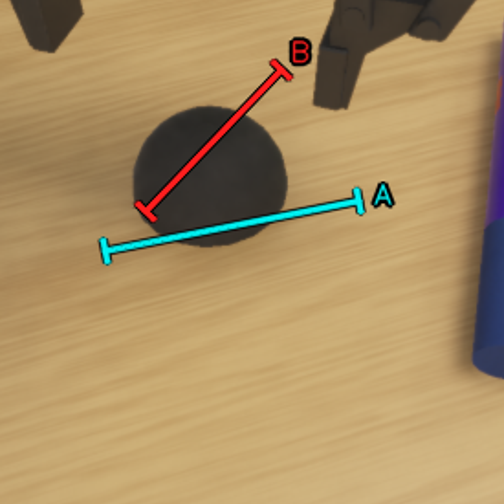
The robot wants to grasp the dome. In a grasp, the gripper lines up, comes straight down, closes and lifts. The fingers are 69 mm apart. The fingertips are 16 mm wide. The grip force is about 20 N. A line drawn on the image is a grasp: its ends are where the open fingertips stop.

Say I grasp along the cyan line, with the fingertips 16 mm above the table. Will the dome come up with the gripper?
No
